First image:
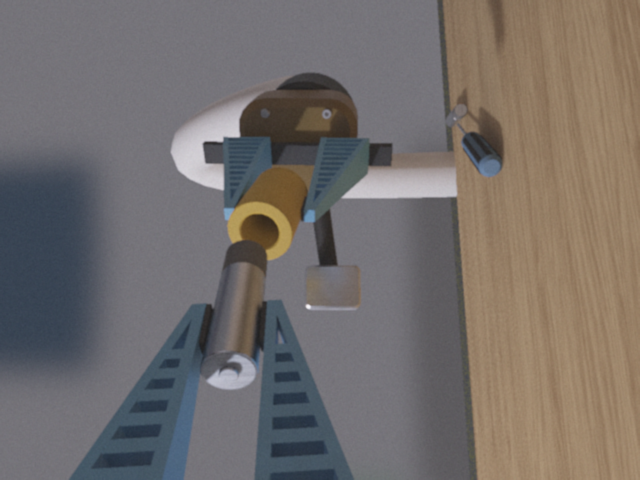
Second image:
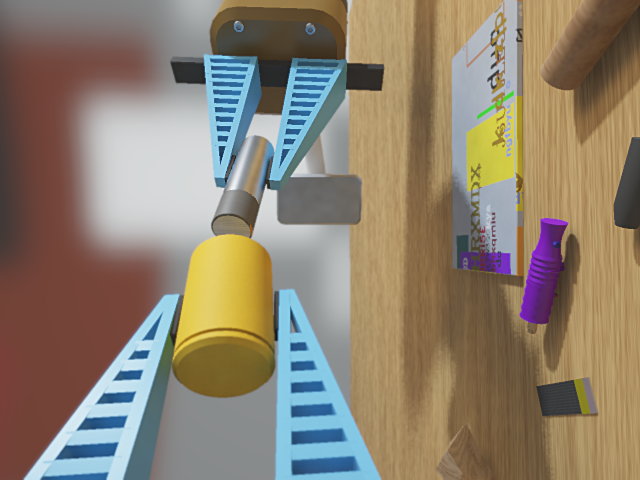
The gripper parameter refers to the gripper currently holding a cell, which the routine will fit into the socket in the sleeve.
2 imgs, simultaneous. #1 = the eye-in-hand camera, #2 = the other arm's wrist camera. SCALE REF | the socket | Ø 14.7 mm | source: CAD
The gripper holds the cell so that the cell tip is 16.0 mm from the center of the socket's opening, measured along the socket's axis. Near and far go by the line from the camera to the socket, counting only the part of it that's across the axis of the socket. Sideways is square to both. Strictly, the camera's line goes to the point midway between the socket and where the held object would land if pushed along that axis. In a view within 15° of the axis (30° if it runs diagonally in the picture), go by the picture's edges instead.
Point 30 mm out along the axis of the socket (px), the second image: x=235, y=209
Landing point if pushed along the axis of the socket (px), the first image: x=258, y=235
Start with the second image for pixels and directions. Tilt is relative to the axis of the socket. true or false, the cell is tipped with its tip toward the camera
false
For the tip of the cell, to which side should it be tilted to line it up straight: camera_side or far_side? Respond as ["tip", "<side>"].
["tip", "camera_side"]
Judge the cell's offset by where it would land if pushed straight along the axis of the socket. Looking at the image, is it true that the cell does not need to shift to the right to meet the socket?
No
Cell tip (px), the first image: x=246, y=256
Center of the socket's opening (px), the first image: x=259, y=231
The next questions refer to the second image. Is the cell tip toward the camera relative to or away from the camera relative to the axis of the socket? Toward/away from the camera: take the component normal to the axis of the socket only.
Toward
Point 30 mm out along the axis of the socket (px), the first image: x=235, y=275
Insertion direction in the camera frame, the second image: [0.11, 0.63, -0.76]
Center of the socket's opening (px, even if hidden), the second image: x=231, y=265
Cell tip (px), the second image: x=231, y=230
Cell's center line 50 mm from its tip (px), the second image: x=257, y=149
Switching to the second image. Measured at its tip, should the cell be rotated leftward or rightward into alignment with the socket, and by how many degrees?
Rightward, 9°
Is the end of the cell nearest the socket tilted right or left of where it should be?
left
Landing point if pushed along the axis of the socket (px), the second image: x=229, y=261
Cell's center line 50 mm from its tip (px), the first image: x=229, y=372
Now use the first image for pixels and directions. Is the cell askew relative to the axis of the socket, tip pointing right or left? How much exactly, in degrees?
Left, 11°
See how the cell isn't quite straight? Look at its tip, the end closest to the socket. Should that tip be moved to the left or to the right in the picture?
Right
